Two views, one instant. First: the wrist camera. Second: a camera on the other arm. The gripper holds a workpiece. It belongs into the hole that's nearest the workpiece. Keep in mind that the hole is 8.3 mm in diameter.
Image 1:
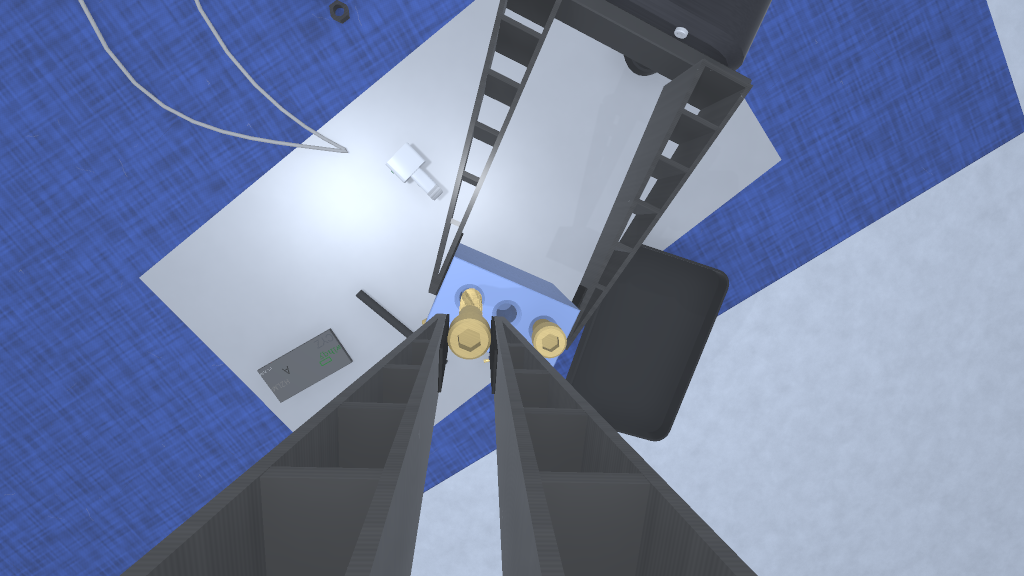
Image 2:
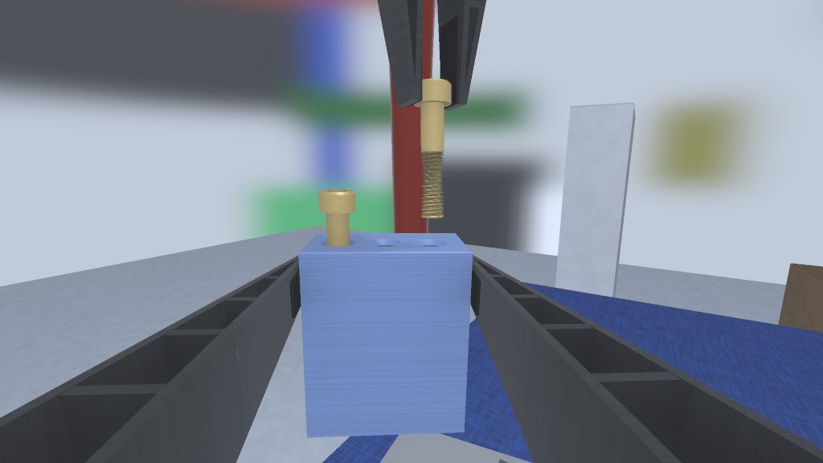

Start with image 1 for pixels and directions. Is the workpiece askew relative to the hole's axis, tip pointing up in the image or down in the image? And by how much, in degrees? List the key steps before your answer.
Tip at (471, 298)
30 mm back along its center line: (470, 324)
If it were straight, that would be at (471, 317)
The difference has a component of 6.8 px down in the image
At about 3.12 px/mm, that's 6.8 / 3.12 = 2.2 mm
Its back end leans asin(2.2 / 30) = 4° that way, so its tip points up in the image
=> up, 4°

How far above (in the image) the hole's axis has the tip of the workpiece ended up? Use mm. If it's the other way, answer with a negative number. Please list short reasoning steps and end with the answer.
Tip at (471, 298), hole at (469, 298)
Gap along the axis ≈ 9.5 mm
Pushed straight in, it lands at (471, 293)
Its miss has a component of 5.3 px up in the image
Scale that way ≈ 2.49 px/mm
Offset = 5.3 / 2.49 = 2.1 mm
=> 2.1
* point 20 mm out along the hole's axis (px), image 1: (469, 310)
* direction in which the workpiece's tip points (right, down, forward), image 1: [-0.07, -0.25, 0.97]
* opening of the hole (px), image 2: (430, 242)
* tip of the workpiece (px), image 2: (432, 217)
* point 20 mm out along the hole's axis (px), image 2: (432, 186)
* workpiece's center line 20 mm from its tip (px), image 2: (432, 157)
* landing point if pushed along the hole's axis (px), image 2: (431, 244)

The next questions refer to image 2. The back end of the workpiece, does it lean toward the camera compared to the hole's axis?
no

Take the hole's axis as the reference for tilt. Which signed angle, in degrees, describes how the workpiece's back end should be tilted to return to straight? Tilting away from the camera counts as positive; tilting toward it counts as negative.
-4°
